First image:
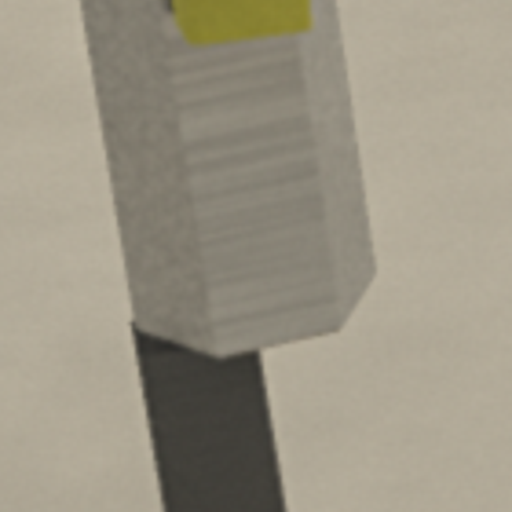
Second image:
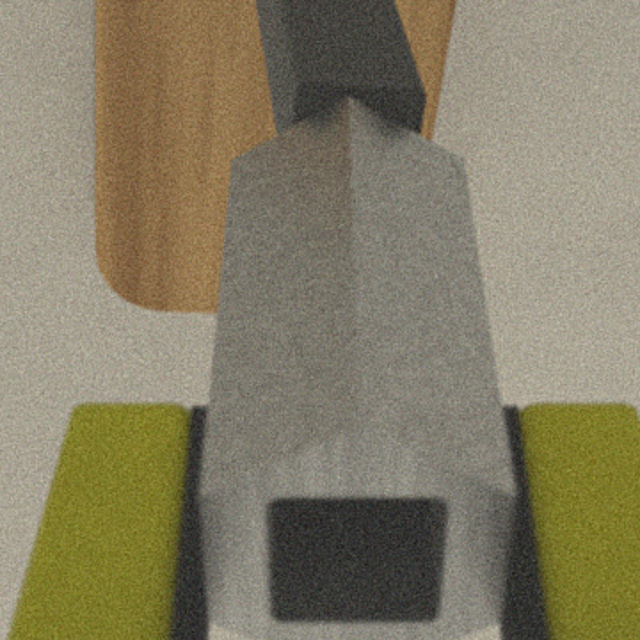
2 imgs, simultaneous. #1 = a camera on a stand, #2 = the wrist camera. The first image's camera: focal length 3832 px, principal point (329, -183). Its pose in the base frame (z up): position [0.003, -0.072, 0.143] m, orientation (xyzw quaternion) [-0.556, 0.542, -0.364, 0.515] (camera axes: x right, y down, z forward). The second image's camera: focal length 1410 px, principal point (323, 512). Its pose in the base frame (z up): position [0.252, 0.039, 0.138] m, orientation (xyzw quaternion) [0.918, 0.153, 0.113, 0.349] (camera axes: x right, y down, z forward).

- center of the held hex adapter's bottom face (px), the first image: (257, 304)
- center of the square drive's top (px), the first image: (192, 327)
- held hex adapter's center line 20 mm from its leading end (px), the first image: (219, 68)
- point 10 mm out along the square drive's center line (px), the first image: (172, 206)
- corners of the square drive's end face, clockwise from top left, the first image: (129, 319), (247, 297), (257, 335), (136, 358)
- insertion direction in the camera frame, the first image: [0.15, 0.97, 0.20]
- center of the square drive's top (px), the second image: (355, 146)
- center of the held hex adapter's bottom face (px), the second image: (347, 216)
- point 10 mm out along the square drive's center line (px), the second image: (372, 217)
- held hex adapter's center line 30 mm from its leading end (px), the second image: (353, 476)
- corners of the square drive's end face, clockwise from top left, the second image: (297, 81), (428, 89), (408, 206), (285, 200)
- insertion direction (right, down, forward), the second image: [-0.10, -0.68, 0.73]
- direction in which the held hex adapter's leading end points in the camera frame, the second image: [0.00, -0.67, 0.74]
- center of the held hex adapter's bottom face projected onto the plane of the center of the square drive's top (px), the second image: (345, 209)
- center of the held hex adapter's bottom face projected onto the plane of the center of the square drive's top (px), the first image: (259, 315)

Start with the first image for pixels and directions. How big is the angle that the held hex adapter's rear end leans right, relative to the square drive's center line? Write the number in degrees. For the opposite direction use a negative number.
0

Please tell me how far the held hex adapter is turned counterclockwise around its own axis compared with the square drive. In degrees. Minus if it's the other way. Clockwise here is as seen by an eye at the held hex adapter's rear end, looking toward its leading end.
+6

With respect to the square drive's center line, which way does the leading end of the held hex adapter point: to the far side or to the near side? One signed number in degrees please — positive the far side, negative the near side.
+6

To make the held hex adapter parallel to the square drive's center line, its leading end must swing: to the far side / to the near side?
near side

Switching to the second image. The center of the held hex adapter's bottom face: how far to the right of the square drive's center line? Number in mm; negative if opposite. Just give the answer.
-1.7

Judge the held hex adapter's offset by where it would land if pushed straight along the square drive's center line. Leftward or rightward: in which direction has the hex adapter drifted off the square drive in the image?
Leftward

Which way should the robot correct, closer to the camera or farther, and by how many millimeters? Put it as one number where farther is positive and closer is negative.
-5.0 mm

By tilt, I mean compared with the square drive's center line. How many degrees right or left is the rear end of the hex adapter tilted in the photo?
5° left.

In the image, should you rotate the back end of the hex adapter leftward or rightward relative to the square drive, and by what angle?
Rightward, 5°
